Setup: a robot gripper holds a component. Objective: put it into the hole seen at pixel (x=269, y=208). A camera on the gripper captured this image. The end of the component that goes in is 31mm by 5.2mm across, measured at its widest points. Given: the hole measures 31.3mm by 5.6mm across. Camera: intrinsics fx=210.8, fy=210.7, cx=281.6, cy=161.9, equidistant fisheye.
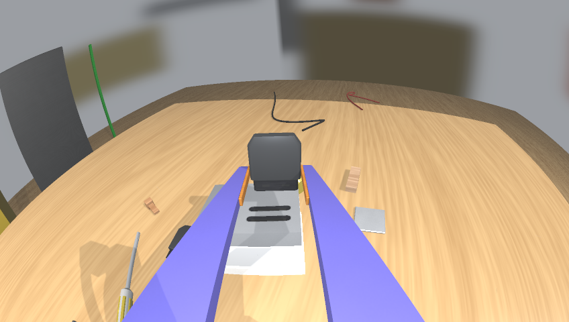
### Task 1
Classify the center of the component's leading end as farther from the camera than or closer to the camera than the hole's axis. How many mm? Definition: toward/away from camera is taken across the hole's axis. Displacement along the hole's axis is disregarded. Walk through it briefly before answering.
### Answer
Leading end at [276, 188], hole at [269, 208]
Gap along the axis ≈ 17.1 mm
Pushed straight in, it lands at [278, 208]
Its miss has a component of 0.6 px closer to the camera
Scale that way ≈ 0.81 px/mm
Offset = 0.6 / 0.81 = 0.7 mm
=> 0.7 mm closer
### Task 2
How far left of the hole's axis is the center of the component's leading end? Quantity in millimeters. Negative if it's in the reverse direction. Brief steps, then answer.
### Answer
Leading end at [276, 188], hole at [269, 208]
Gap along the axis ≈ 17.1 mm
Pushed straight in, it lands at [278, 208]
Its miss has a component of 8.6 px right
Scale that way ≈ 1.34 px/mm
Offset = 8.6 / 1.34 = 6.4 mm
=> -6.4
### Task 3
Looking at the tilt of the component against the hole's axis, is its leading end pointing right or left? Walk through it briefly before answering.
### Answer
Leading end at [276, 188]
30 mm back along its center line: [274, 149]
If it were straight, that would be at [272, 149]
The difference has a component of 2.4 px right
At about 1.57 px/mm, that's 2.4 / 1.57 = 1.5 mm
Its back end leans asin(1.5 / 30) = 3° that way, so its leading end points left
=> left
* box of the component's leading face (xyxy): [254, 186, 298, 191]
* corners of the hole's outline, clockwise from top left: [249, 206], [290, 205], [290, 210], [248, 211]
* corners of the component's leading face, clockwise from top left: [254, 187], [297, 186], [298, 190], [254, 191]
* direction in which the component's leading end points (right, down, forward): [0.02, 0.90, 0.43]
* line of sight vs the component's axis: 57°
